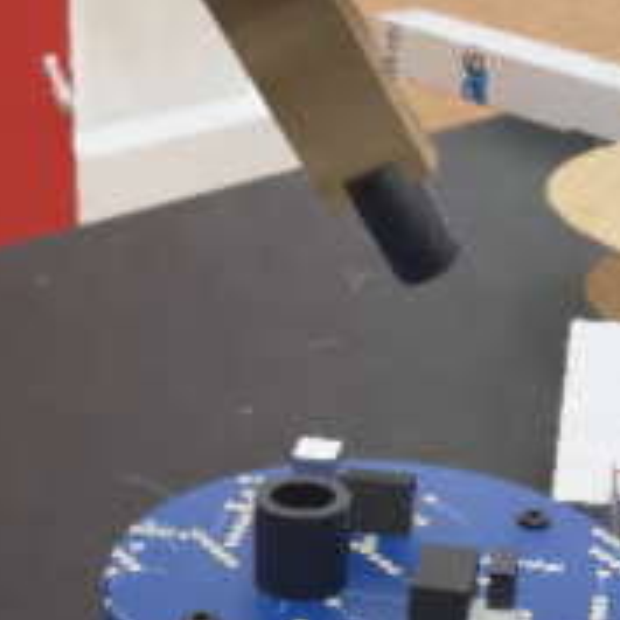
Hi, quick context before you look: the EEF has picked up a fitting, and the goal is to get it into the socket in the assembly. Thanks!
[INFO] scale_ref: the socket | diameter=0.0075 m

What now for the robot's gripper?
Tilt the fitting's back end 30.2° right and 10.4° away from the camera, pivoting on its bottom. Shift the fitting 12.6 mm left and 6.7 mm away from the camera. Then push it straight in.
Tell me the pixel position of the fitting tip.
(429, 263)
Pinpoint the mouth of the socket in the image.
(302, 495)
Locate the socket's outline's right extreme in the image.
(336, 497)
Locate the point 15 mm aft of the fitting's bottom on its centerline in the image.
(359, 140)
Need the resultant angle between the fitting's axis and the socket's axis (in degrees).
31.8°
